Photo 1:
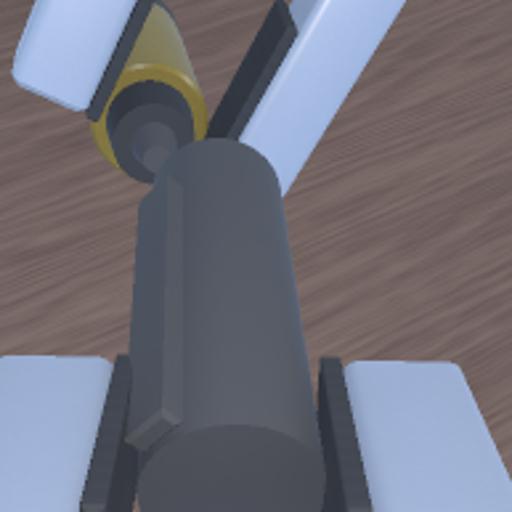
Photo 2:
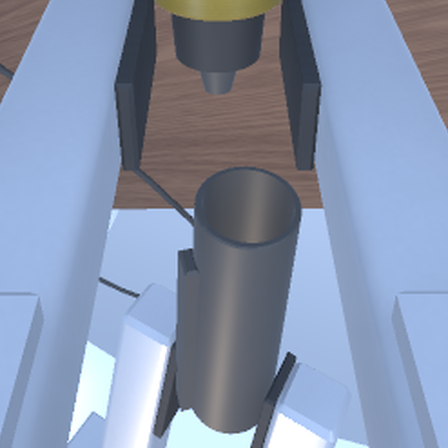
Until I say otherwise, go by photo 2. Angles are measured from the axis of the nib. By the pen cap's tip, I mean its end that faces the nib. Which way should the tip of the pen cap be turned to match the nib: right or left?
Left
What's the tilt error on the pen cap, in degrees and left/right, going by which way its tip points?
3° right
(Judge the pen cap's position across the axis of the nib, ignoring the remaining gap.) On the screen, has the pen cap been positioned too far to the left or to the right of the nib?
It has been positioned too far to the right.
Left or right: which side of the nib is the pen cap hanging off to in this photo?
right
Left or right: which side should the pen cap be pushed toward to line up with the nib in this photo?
left
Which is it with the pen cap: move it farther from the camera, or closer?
Move it farther from the camera, 4.5 mm.
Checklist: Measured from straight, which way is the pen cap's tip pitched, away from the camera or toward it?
The tip is pitched 8° toward the camera.
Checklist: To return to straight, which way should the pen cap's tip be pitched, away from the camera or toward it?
The tip should be pitched 8° away from the camera.
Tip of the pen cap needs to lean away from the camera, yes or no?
Yes
